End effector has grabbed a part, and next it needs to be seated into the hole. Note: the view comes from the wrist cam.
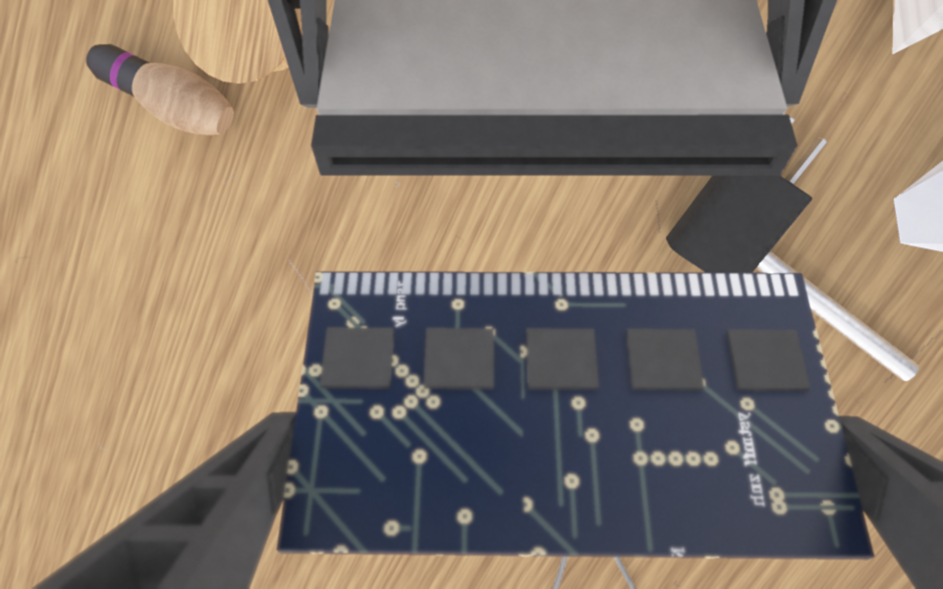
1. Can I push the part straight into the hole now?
Yes. It's lined up and straight, so guide it straight in.
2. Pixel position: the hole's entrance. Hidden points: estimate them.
(550, 162)
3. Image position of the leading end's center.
(556, 274)
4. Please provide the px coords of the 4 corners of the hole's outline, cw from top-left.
(337, 158), (767, 158), (763, 166), (339, 166)
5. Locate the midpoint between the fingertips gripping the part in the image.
(561, 432)
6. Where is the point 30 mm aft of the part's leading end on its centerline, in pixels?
(568, 474)
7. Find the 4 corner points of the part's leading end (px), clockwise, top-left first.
(325, 270), (791, 272), (787, 277), (328, 276)
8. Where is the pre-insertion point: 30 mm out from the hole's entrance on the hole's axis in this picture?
(559, 326)
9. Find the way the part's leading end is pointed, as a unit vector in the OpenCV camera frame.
[0.01, -0.87, 0.49]
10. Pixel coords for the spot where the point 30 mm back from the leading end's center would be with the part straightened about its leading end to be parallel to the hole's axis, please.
(568, 474)
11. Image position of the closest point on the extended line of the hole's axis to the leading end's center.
(556, 274)
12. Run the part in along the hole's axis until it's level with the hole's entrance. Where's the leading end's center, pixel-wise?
(550, 162)
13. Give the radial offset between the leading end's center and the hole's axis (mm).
0.0 mm
